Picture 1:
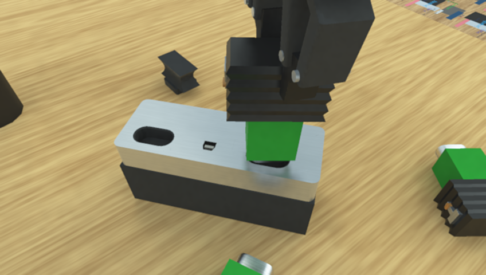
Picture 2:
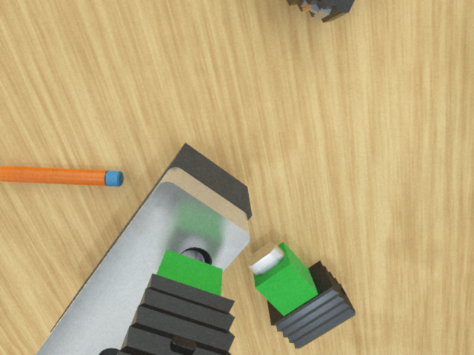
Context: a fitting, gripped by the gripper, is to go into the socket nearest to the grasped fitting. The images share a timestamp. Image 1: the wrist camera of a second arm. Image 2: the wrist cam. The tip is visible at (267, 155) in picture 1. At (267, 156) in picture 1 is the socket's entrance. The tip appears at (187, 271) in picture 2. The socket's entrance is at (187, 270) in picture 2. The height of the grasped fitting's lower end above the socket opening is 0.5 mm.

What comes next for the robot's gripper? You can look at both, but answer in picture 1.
Roll the fitting 14.9° clockwise, as seen from its back end. Then push it straight in.
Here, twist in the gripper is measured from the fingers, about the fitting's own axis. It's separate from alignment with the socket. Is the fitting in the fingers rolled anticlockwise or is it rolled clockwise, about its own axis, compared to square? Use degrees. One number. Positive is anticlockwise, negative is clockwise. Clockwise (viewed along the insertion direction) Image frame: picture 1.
-13.5
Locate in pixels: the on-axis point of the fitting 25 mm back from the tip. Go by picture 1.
(271, 128)
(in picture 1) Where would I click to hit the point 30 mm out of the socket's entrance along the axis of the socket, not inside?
(270, 123)
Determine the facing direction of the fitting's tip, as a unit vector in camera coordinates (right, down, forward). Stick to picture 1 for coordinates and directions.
[-0.03, 0.69, 0.72]
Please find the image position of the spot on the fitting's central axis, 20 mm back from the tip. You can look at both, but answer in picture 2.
(180, 299)
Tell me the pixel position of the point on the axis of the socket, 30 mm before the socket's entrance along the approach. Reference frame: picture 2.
(177, 317)
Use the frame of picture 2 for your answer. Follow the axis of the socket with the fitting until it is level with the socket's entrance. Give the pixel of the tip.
(187, 270)
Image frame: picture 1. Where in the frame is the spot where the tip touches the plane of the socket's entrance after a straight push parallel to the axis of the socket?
(267, 156)
